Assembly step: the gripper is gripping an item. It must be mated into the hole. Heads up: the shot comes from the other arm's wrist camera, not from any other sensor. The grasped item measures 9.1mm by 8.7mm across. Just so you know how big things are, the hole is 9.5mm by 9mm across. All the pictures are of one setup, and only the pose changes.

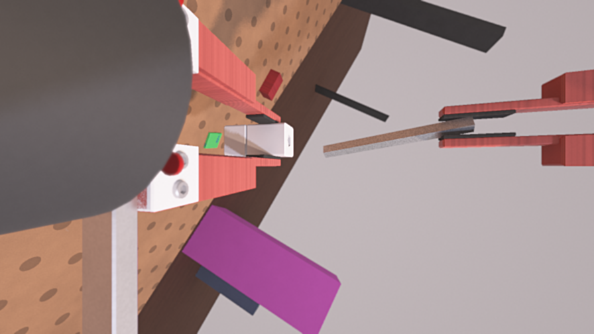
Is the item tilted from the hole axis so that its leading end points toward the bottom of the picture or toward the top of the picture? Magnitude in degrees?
Down, 10 deg
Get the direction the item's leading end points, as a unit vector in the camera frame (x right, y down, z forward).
[-0.89, 0.15, 0.42]

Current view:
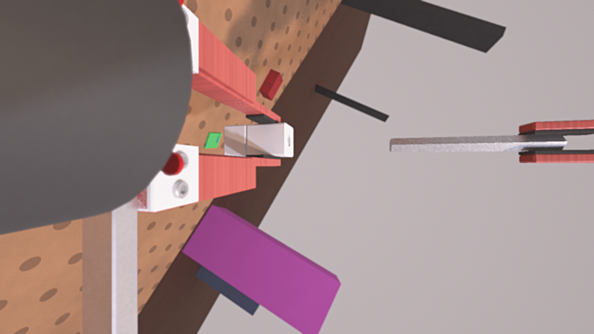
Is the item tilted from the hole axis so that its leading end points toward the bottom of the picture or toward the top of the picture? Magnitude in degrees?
0 deg
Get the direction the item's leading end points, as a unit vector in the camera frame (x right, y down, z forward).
[-0.97, 0.00, 0.23]

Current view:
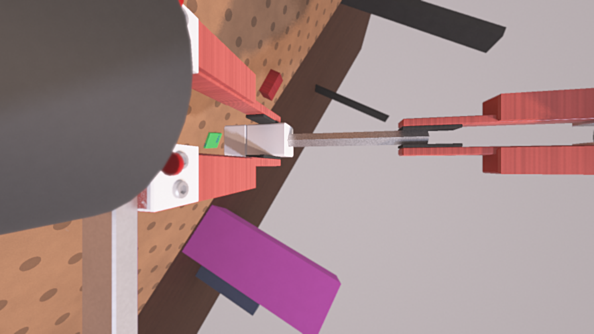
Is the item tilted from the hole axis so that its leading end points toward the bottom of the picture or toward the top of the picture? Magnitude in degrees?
0 deg
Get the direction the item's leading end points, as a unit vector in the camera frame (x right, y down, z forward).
[-0.97, 0.00, 0.23]

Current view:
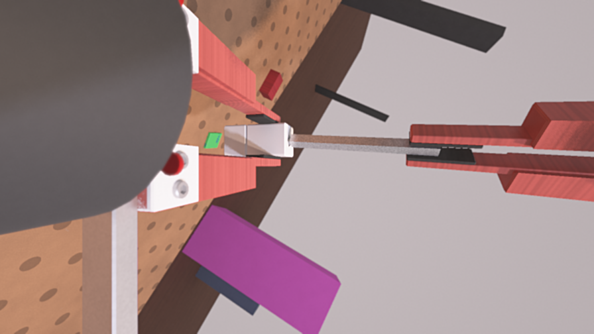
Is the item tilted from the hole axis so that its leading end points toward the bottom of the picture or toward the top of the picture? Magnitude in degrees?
Up, 4 deg
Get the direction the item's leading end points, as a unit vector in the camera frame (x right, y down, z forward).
[-0.93, -0.09, 0.37]

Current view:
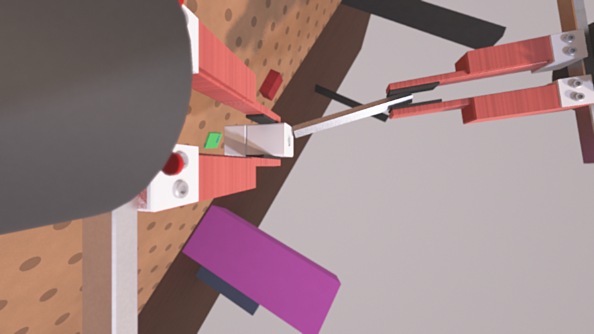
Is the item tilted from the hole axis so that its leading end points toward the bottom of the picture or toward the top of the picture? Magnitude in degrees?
Down, 15 deg
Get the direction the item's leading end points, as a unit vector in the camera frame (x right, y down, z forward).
[-0.96, 0.28, 0.03]

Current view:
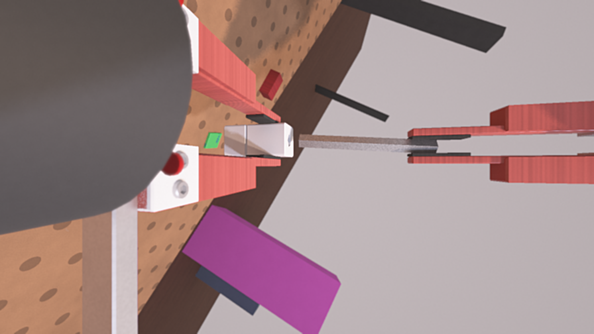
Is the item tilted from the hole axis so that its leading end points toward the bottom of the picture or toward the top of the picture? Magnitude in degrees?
Up, 4 deg
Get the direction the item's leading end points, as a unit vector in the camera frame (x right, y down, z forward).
[-0.98, -0.07, 0.18]

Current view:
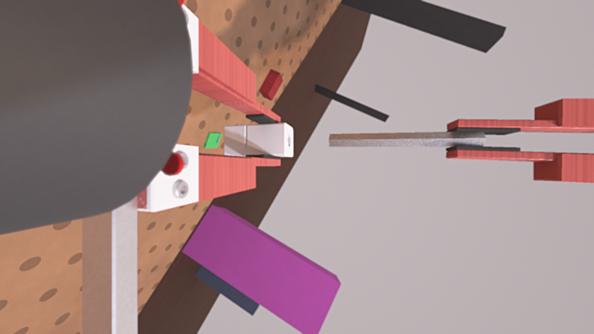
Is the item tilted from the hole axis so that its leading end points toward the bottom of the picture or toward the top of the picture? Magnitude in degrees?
Up, 1 deg
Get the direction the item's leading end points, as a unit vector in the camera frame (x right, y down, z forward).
[-0.95, -0.03, 0.31]

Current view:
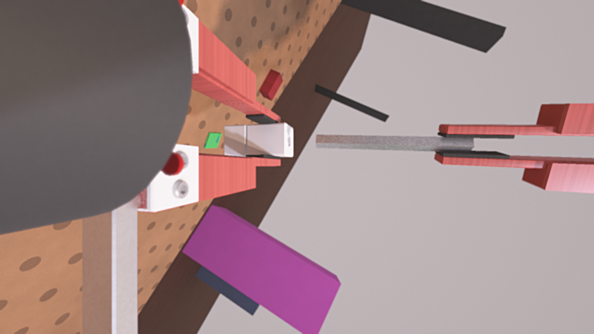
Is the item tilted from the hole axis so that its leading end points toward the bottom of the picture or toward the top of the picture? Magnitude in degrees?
Up, 3 deg
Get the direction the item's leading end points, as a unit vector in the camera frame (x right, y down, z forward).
[-0.97, -0.05, 0.22]
